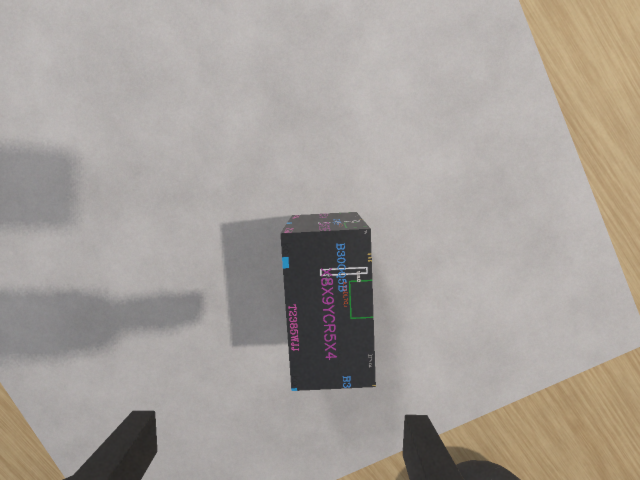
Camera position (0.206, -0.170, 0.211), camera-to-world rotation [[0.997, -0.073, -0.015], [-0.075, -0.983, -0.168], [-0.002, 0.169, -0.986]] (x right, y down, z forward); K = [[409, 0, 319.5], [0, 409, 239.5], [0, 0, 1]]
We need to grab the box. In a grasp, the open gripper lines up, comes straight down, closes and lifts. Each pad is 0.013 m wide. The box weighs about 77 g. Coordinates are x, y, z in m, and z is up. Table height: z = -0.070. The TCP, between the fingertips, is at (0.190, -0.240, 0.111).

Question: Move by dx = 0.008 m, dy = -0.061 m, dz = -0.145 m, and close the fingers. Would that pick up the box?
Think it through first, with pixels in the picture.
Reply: Open fingertips: (270, 375) and (374, 376)
Their height above the table: 0.036 m
Way in: clear.
Between the pads: nothing. They close 0.009 m to the side of it.
Answer: No
